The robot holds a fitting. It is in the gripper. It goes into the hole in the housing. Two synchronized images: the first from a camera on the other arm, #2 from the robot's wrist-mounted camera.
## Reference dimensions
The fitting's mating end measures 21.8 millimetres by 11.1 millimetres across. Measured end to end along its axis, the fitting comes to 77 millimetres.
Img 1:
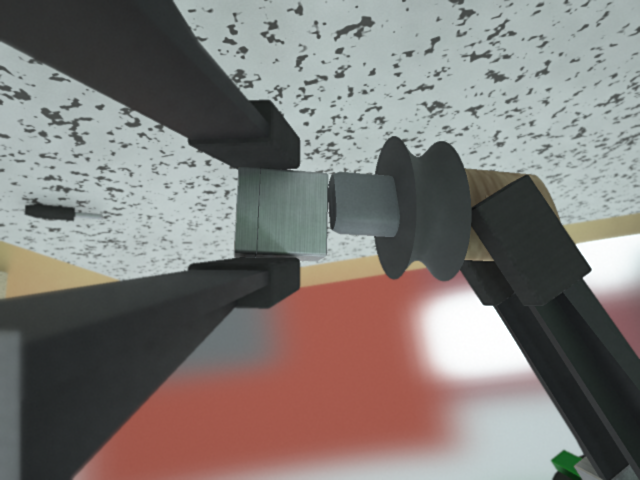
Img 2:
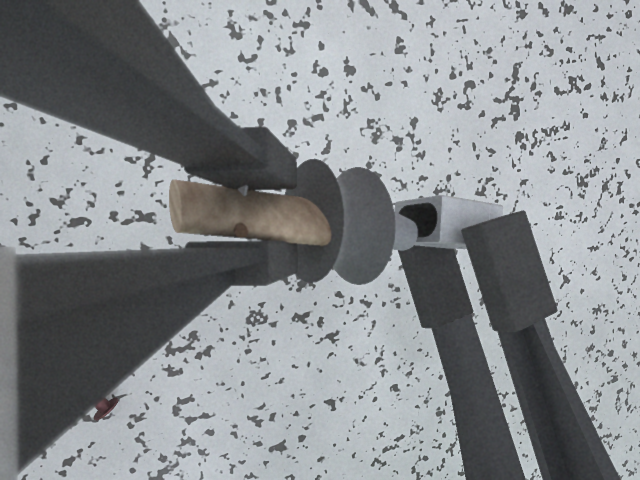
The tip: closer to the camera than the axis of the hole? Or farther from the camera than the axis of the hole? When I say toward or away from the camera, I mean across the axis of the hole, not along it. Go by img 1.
closer

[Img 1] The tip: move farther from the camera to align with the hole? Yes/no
yes

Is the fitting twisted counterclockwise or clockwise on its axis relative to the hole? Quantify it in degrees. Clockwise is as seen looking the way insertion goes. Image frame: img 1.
20.3° clockwise

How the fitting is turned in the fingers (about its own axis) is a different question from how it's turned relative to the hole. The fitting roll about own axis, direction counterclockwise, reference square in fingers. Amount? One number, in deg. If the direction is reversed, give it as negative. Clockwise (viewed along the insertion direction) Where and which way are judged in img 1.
-20.3

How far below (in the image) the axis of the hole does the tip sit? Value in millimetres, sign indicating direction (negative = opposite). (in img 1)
-5.7
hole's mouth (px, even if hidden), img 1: x=322, y=218
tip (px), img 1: x=332, y=201
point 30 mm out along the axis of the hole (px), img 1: x=409, y=224
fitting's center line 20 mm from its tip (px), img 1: x=391, y=206
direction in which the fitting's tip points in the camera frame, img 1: [-0.98, -0.05, -0.19]
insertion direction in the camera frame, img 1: [-0.98, -0.05, -0.19]
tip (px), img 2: x=401, y=230
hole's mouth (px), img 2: x=415, y=220
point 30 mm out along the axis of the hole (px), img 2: x=340, y=210
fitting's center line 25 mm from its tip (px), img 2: x=339, y=222
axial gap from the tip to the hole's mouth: 2.2 mm
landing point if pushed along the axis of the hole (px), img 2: x=406, y=230
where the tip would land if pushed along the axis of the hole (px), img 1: x=325, y=201
